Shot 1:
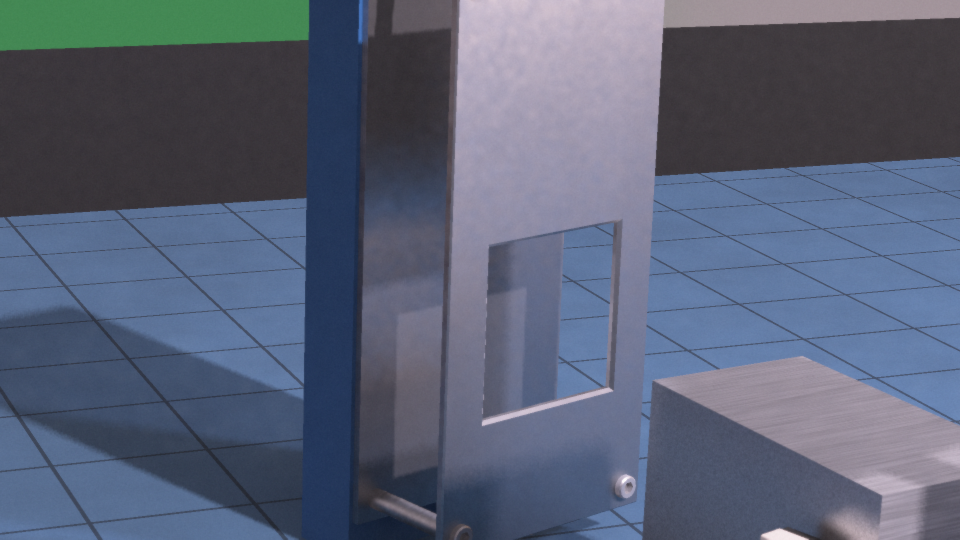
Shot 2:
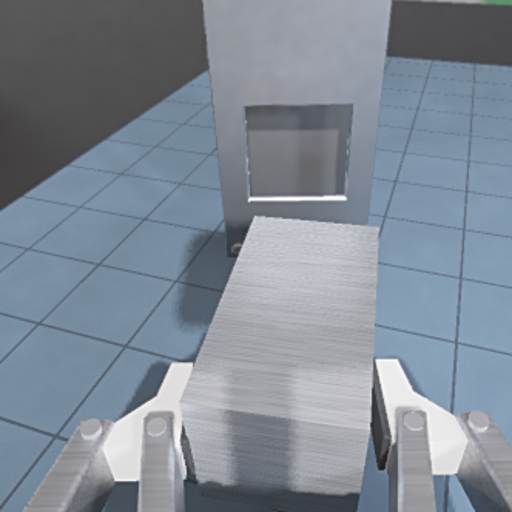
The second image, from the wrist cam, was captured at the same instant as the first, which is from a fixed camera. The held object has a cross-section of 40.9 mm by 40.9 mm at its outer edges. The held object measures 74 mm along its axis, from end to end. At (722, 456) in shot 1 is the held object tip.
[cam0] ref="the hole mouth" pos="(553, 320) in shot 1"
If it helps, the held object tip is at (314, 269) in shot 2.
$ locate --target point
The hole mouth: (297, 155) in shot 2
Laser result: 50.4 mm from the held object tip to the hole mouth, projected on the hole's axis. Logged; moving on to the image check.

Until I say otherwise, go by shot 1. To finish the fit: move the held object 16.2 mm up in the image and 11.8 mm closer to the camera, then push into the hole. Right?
No. Tilt the held object's back end 5° up in the image and 10° farther from the camera, pivoting on its tip. Then make that move, and slide it straight in.
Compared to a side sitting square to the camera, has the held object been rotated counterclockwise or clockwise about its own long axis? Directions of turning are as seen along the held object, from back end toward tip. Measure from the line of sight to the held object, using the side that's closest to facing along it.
counterclockwise
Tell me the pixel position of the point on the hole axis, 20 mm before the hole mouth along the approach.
(614, 341)
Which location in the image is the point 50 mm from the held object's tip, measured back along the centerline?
(872, 535)
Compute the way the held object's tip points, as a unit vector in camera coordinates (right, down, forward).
[-0.52, -0.25, 0.82]
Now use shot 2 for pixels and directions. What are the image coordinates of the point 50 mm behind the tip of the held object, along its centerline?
(290, 385)
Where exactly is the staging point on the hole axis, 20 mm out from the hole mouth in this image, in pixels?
(299, 178)
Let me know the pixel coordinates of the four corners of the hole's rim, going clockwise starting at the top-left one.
(244, 107), (351, 105), (344, 197), (250, 199)
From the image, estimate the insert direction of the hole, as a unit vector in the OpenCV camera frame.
[-0.02, -0.59, 0.80]
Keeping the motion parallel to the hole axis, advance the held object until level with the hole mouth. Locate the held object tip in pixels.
(307, 196)
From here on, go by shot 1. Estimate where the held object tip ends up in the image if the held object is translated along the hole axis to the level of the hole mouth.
(563, 397)
